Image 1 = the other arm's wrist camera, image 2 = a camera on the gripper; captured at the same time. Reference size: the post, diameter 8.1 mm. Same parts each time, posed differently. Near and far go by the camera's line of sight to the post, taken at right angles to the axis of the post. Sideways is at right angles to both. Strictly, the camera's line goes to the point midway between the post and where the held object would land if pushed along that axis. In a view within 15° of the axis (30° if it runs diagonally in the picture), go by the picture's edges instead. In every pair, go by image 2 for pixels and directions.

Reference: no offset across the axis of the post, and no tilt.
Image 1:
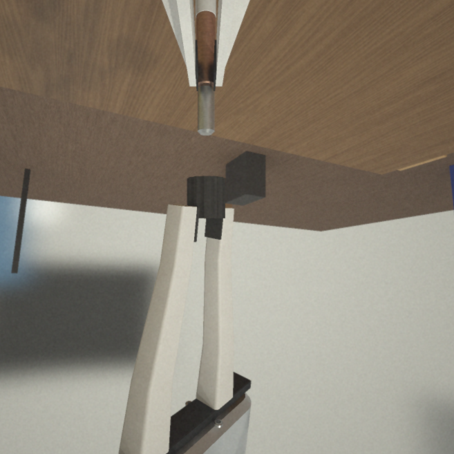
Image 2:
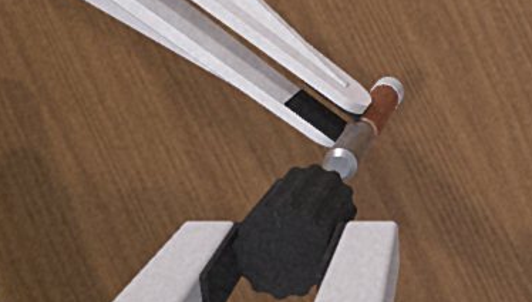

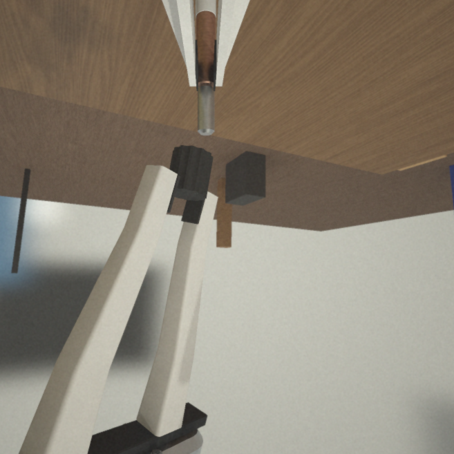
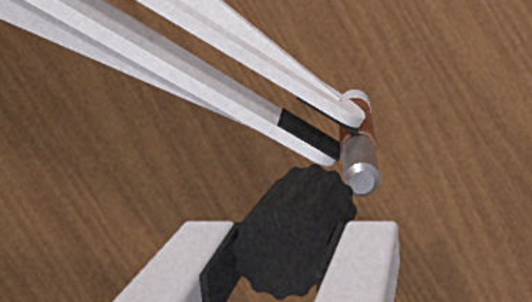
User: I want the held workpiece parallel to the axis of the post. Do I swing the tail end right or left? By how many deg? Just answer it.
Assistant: 15° right
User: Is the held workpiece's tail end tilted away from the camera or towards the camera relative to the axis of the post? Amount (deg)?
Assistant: 1° away
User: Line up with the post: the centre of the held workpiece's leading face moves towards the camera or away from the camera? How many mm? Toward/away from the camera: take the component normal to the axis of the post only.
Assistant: 0.3 mm away
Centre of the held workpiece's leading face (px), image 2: (312, 206)
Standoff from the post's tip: 11.4 mm

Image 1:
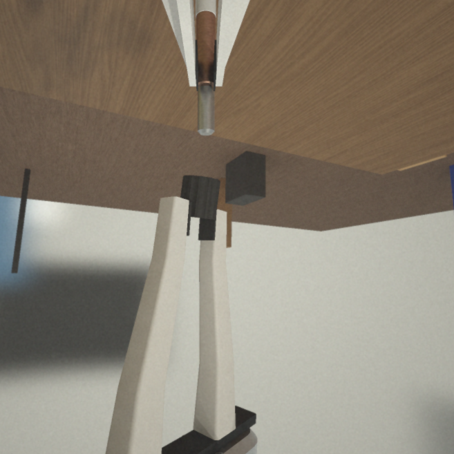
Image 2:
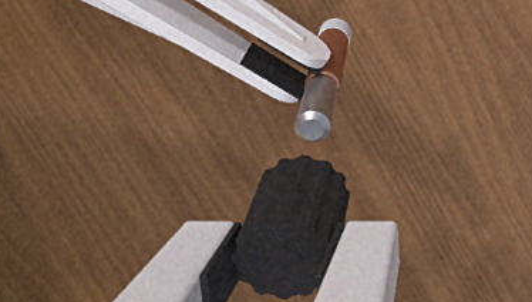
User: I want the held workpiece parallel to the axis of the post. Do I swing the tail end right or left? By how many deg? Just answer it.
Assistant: 3° right
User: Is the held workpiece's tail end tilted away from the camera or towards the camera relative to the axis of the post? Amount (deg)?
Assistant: 7° away
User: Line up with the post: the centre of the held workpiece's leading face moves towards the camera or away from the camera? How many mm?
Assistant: 2.9 mm towards
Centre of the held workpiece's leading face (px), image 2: (304, 192)
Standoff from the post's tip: 20.8 mm

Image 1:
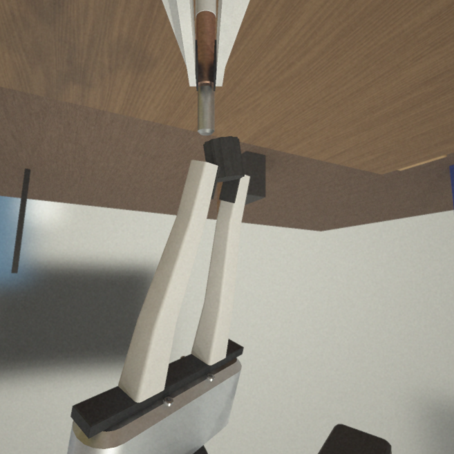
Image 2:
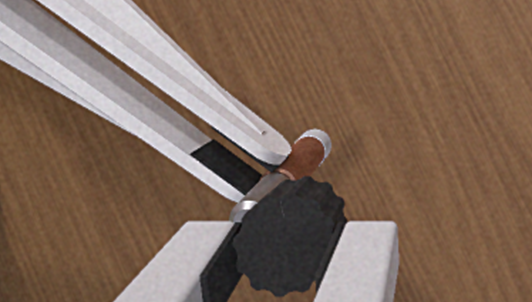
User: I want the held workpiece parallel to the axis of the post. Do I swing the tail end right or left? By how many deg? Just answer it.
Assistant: 4° left
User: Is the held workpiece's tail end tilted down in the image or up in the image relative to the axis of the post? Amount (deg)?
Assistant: 7° up
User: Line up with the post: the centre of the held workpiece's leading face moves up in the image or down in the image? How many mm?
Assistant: 0.5 mm down
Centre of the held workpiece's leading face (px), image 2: (302, 221)
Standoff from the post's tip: 1.5 mm

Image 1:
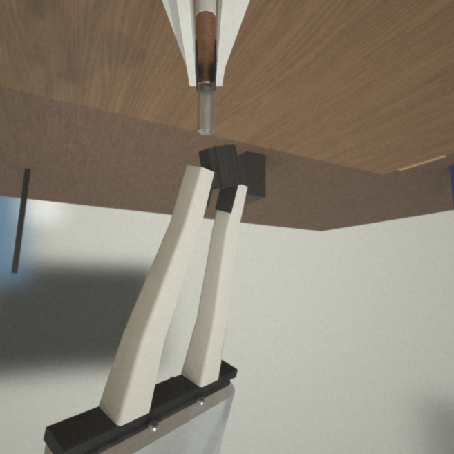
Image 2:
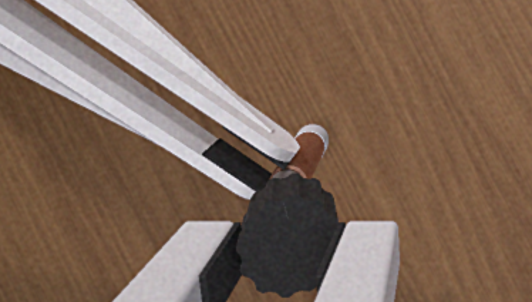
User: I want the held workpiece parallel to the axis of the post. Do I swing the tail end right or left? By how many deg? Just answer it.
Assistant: 6° left
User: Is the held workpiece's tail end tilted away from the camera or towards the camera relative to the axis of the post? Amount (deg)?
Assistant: 9° towards
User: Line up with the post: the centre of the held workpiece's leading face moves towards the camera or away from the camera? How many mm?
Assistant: 4.7 mm away
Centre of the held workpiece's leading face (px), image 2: (290, 218)
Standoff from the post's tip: 6.4 mm
